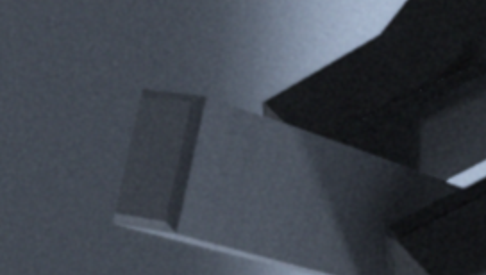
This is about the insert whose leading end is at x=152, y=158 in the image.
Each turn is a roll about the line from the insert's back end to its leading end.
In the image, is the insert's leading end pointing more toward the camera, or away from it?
Toward
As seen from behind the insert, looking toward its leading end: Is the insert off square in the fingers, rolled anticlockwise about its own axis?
No
